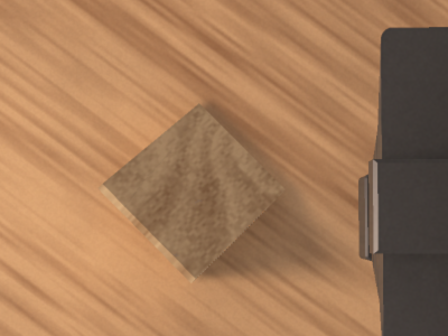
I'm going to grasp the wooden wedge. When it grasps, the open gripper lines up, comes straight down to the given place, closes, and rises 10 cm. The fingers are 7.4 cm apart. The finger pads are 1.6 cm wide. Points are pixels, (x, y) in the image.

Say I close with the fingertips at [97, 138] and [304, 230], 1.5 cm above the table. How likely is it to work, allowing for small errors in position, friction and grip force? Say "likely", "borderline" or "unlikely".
borderline
